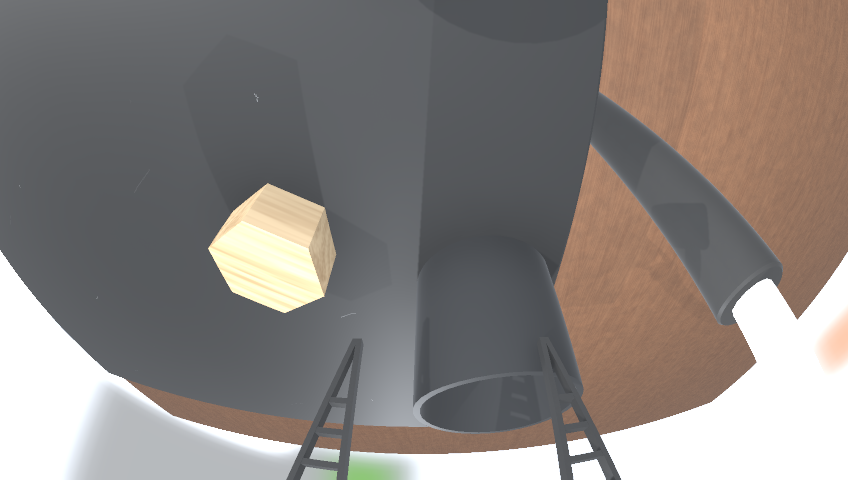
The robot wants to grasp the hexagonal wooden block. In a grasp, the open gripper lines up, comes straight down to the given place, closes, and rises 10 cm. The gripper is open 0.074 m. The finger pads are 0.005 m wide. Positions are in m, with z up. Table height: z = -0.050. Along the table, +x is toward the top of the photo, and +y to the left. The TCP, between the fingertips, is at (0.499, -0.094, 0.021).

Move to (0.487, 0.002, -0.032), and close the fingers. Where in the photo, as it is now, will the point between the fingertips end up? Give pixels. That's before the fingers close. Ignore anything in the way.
(279, 268)

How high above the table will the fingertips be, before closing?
0.018 m

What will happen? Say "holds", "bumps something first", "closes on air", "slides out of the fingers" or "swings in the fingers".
holds
